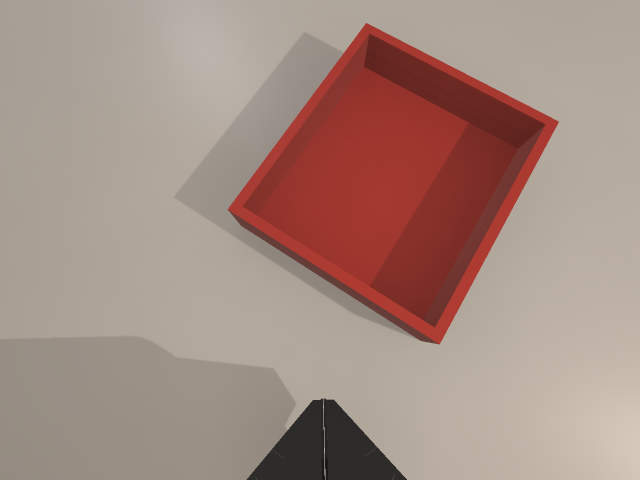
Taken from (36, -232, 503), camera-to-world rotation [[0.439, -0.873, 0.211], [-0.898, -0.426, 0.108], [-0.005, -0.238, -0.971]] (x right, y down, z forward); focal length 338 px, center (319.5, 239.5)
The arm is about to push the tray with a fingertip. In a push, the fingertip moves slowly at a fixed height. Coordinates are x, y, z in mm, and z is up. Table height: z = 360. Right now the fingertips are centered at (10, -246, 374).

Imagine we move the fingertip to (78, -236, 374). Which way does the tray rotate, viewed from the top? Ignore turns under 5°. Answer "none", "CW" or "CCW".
none
